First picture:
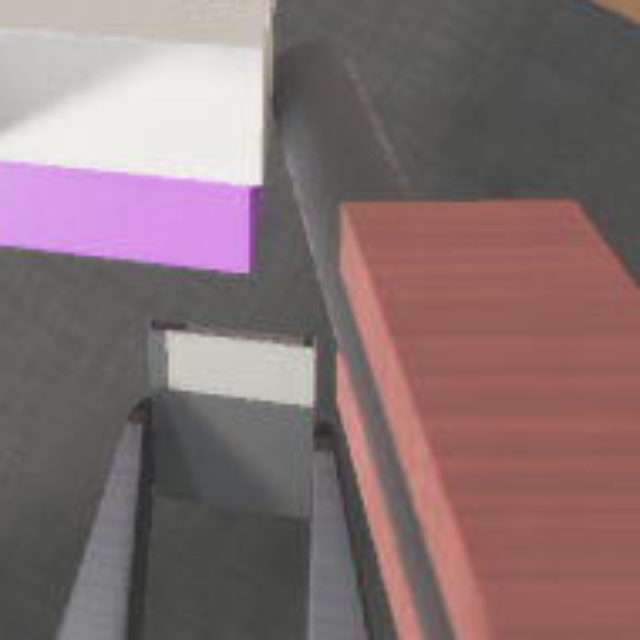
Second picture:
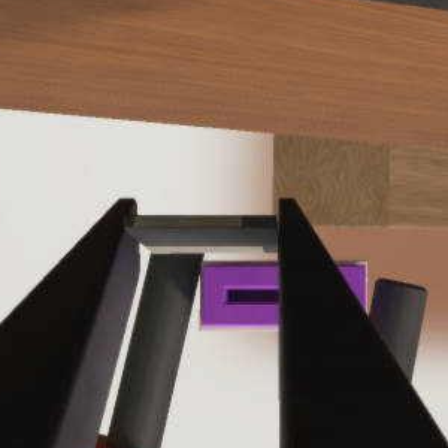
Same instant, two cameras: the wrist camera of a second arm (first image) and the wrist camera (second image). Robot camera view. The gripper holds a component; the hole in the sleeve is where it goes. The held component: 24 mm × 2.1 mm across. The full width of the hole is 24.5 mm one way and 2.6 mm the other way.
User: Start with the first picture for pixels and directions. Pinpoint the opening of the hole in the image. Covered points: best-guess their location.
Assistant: (126, 232)
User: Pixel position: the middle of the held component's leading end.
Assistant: (230, 333)
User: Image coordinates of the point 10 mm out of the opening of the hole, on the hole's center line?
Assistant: (127, 296)
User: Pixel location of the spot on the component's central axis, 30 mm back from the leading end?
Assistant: (234, 493)
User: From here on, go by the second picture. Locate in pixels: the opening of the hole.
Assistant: (284, 295)
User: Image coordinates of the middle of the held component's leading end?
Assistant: (215, 248)
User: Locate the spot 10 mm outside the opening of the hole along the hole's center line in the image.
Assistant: (284, 294)
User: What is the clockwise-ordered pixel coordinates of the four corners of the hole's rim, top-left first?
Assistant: (225, 289), (342, 289), (342, 301), (225, 301)
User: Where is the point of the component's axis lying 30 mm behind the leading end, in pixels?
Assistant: (201, 223)
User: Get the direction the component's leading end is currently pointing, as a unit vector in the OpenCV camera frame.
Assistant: [0.02, 0.28, 0.96]
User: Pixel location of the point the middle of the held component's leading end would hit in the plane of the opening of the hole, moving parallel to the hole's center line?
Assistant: (221, 253)
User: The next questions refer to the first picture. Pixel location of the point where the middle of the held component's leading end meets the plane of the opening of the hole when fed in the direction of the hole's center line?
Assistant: (230, 207)
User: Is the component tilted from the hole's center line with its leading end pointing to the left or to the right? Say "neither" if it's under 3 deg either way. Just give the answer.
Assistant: neither
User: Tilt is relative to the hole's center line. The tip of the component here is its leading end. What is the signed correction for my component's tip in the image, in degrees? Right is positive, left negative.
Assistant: 2°
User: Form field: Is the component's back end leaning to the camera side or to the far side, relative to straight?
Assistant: The back end leans 4° to the far side.
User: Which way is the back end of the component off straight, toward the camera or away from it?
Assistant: Away from the camera, by 4°.
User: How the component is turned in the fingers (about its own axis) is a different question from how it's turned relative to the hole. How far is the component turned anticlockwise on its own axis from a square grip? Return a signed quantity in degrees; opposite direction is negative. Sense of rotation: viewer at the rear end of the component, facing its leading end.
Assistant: 0
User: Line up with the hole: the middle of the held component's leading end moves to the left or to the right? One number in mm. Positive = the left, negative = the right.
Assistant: 14.4
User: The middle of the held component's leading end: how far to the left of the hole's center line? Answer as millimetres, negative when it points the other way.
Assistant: -14.4
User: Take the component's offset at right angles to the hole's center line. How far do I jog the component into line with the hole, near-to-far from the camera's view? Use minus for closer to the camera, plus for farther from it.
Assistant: -6.3 mm
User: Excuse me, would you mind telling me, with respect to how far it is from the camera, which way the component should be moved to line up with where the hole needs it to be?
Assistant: Nearer the camera
